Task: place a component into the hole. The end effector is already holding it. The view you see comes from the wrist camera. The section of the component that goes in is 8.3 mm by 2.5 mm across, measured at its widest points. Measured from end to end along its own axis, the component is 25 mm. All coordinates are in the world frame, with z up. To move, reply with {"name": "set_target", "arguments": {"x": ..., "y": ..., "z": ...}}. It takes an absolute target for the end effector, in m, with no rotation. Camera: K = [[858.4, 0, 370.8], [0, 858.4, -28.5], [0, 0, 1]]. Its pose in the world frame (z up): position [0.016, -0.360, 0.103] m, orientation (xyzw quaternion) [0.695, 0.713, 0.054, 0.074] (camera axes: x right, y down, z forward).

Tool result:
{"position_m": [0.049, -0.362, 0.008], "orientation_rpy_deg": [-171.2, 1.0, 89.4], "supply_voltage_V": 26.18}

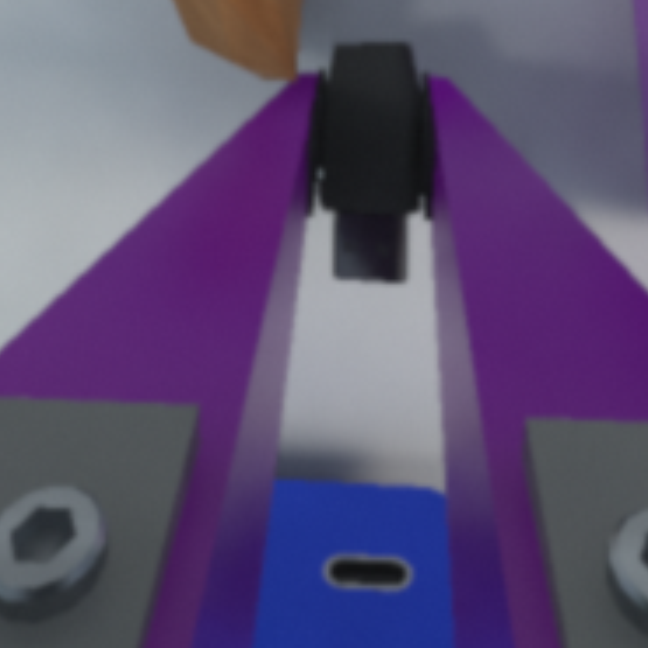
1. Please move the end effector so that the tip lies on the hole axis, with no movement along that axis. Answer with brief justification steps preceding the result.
Now at [0.049, -0.362, 0.008]
Move by [0.000, 0.001, -0.001]
x: 0.049 + 0.000 = 0.049
y: -0.362 + 0.001 = -0.361
z: 0.008 - 0.001 = 0.007
So: {"name": "set_target", "arguments": {"x": 0.049, "y": -0.361, "z": 0.007}}
